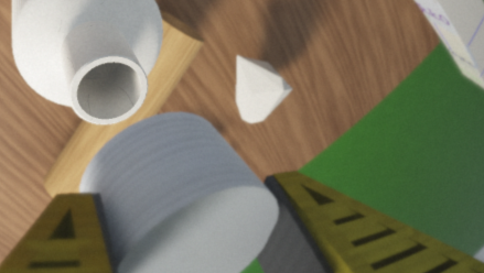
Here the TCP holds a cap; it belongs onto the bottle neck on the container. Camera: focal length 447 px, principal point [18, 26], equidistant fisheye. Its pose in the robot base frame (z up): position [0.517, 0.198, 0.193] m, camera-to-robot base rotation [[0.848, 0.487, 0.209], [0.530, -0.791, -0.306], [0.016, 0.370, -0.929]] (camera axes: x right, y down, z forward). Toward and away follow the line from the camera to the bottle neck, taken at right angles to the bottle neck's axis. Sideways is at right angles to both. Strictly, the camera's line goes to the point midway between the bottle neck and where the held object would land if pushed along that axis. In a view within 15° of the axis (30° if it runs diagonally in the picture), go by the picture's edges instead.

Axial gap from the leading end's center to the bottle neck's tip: 31.7 mm
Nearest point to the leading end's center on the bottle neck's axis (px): [147, 192]
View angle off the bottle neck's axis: 33°
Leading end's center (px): [152, 175]

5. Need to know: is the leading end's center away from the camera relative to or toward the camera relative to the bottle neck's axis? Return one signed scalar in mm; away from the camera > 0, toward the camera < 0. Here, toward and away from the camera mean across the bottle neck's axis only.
-3.2

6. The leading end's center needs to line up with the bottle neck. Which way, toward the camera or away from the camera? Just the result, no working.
Away

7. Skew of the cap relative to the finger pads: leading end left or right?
Left

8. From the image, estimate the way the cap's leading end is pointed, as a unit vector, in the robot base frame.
[-0.12, -0.07, -0.99]

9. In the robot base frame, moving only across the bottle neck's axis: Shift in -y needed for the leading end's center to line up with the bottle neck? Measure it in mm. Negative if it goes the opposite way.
3.2

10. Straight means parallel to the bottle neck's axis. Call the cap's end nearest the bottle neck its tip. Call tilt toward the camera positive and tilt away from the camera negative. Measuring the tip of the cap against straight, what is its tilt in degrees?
+4°

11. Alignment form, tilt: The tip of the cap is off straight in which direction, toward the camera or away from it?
The tip is off straight by 4° toward the camera.

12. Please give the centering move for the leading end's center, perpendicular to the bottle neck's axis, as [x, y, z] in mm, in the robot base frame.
[1.7, -3.2, 0.0]
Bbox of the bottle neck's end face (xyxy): [69, 55, 148, 124]

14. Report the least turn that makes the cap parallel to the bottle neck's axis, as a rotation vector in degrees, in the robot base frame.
[4, -7, 0]

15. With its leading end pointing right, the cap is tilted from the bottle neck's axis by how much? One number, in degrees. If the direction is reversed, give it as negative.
-7
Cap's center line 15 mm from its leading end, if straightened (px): [181, 250]
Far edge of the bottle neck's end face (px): [121, 121]

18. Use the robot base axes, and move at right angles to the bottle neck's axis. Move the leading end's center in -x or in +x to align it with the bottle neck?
+x
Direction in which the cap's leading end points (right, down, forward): [-0.15, -0.37, 0.92]
